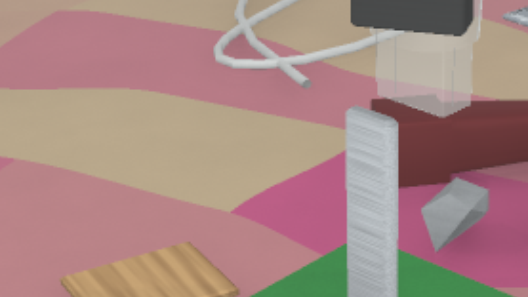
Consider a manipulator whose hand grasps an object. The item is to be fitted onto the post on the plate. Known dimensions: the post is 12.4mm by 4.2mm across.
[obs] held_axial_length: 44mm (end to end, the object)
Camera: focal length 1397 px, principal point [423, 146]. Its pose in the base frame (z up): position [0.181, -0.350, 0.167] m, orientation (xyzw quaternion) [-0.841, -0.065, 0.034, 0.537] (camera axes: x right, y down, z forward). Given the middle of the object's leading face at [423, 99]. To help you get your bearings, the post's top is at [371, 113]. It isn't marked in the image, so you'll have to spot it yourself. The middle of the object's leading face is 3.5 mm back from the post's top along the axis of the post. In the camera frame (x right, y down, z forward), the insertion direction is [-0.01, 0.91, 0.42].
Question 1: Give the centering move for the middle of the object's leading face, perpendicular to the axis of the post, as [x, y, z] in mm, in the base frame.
[-10.2, -0.4, 0.0]

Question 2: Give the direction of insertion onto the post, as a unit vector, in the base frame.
[0.00, 0.00, -1.00]

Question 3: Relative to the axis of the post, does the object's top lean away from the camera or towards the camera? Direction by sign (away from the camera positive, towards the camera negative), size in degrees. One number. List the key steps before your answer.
If it were straight, the object would be seen about 67° from end-on
It's seen about 67° from end-on
Its top leans 67 - 67 = 0°
Final answer: 0

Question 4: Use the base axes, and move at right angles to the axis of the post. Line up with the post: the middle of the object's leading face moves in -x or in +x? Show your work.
Move right ≈ -10.1 mm, along [0.99, 0.16, 0.00]
Move away from the camera ≈ 1.2 mm, along [-0.16, 0.99, 0.00]
x: -10.1 × 0.99 + 1.2 × -0.16 = -10.2 mm
Final answer: -x

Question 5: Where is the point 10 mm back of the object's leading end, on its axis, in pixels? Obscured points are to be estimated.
[424, 51]

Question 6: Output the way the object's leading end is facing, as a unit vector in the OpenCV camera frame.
[-0.01, 0.91, 0.42]

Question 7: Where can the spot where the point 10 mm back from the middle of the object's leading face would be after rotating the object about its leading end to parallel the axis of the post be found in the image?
[424, 51]

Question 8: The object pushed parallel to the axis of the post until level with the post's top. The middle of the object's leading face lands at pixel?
[423, 116]

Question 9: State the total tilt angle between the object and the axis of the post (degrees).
0 degrees
